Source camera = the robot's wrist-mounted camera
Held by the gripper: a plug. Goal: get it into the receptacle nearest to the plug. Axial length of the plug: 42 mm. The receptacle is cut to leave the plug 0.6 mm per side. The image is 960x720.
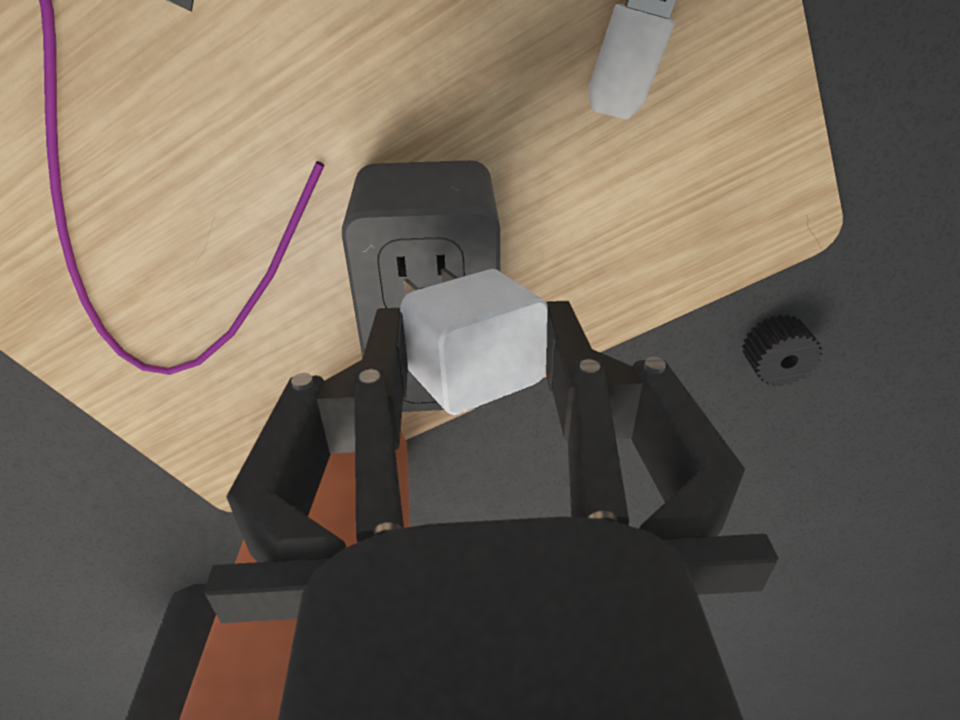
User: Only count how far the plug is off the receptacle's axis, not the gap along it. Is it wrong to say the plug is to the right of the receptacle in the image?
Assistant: No

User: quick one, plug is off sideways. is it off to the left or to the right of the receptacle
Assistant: to the right

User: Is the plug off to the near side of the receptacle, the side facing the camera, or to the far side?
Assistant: near

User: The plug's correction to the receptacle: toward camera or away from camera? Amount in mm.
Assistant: Away from camera, 1.6 mm.

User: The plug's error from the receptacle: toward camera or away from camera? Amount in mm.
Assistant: Toward camera, 1.6 mm.

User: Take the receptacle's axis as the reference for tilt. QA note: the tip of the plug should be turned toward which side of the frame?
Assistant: Right

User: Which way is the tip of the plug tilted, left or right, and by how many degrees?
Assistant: Left, 27 degrees

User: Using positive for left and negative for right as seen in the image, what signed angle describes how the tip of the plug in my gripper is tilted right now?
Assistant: 27°

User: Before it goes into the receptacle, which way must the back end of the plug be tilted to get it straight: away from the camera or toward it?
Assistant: The back end must be tilted 9° away from the camera.

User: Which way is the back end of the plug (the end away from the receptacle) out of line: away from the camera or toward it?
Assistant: Toward it

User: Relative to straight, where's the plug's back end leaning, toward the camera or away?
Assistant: It's leaning toward the camera.
